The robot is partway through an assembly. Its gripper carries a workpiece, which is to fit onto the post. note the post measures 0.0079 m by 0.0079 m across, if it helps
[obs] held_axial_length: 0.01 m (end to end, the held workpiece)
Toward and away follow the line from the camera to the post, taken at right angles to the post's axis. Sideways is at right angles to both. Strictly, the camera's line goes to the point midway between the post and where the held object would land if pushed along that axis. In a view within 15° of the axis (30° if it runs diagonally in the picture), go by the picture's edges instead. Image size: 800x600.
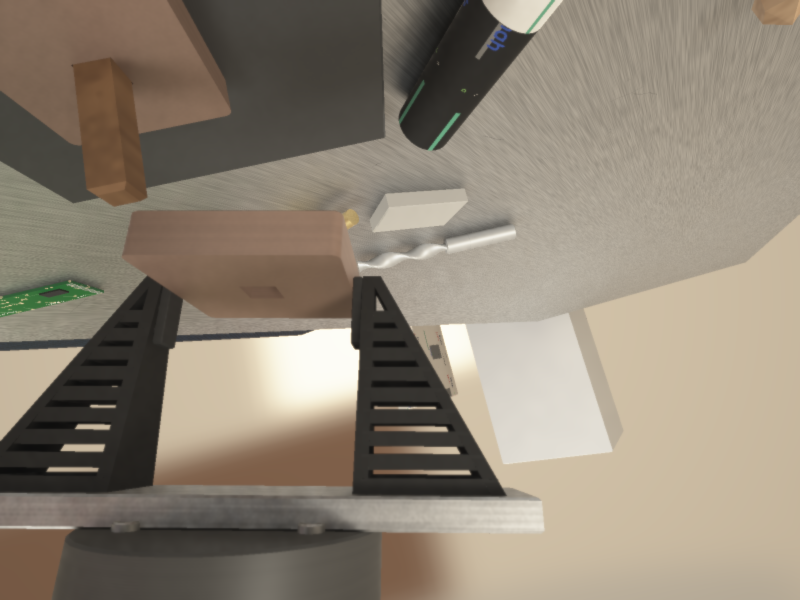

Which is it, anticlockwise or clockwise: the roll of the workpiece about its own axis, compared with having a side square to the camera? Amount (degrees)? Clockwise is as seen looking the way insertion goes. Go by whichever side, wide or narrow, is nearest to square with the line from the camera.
Anticlockwise, 19°
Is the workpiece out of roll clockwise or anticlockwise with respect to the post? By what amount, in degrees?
Anticlockwise, 1°
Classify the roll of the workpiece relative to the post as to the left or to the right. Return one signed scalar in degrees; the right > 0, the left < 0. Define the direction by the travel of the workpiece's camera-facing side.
-1
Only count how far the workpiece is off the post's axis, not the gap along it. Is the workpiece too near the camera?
No
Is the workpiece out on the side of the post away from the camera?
Yes
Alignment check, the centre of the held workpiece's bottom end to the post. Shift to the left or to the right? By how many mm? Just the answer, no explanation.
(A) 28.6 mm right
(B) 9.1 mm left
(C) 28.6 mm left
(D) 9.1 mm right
C
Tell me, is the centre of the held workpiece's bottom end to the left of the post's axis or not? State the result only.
No
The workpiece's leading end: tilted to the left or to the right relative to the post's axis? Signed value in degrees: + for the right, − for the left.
16
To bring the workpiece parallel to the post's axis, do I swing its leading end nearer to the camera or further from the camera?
Nearer
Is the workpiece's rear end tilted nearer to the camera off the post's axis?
Yes
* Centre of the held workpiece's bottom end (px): (267, 255)
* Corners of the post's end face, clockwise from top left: (96, 195), (124, 189), (140, 201), (114, 206)
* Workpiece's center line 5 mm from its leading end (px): (264, 273)
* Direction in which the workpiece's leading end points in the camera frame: [0.01, -0.95, 0.32]
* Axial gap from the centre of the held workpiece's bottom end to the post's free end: 13.3 mm
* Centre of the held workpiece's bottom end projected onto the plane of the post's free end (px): (257, 205)
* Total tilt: 16°
